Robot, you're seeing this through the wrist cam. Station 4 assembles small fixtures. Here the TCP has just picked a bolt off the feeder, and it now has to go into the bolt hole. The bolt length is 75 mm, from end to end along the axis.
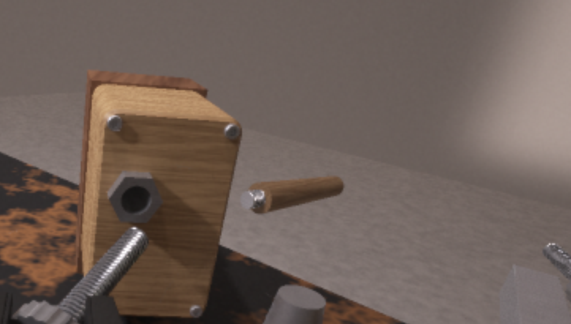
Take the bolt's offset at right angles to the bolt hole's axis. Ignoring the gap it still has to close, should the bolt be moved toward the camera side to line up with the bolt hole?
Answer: Yes
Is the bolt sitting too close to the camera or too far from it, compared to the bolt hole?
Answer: Too far
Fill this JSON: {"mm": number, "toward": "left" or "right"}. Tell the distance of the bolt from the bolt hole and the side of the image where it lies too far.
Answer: {"mm": 4.8, "toward": "left"}
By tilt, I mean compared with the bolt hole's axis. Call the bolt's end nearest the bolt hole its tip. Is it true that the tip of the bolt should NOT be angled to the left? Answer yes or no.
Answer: no
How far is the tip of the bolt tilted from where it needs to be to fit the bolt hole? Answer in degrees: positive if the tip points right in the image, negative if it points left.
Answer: +33°
